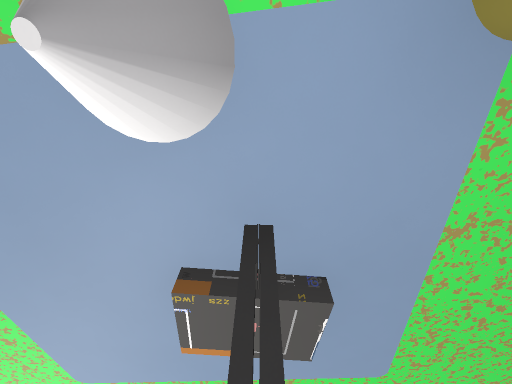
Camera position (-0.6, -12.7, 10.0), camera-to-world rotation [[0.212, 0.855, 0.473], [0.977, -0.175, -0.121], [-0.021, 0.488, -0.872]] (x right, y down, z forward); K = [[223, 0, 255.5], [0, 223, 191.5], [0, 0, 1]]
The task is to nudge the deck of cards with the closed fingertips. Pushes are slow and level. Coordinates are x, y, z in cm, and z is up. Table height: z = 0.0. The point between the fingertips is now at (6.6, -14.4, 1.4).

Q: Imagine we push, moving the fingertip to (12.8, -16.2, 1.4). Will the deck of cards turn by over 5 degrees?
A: No.

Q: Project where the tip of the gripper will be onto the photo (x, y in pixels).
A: (250, 314)

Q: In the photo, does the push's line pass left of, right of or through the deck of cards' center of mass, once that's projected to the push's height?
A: Through it
